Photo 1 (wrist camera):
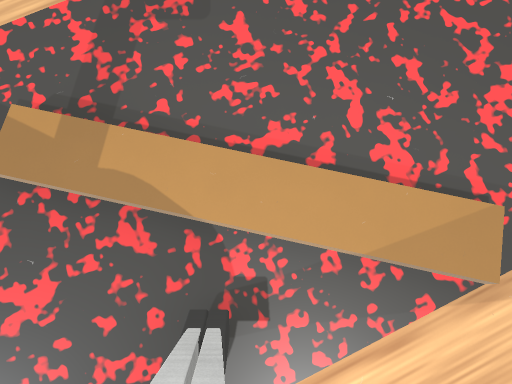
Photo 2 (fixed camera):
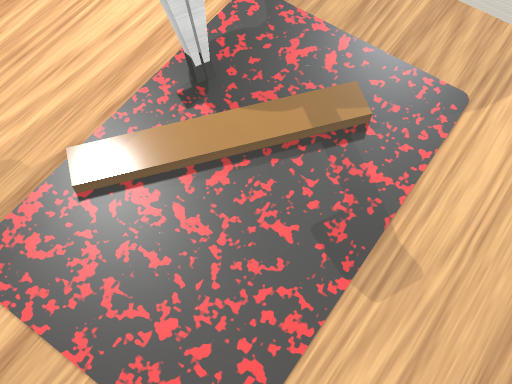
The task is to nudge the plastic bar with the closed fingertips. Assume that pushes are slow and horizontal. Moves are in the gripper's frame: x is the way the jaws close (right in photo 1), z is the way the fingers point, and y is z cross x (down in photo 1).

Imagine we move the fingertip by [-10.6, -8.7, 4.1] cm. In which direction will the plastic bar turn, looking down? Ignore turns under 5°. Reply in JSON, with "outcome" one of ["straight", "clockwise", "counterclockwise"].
{"outcome": "clockwise"}

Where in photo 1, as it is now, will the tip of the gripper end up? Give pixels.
[18, 137]

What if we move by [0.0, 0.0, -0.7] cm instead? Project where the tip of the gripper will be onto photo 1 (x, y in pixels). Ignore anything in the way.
[207, 333]

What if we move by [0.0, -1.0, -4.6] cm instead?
[191, 372]
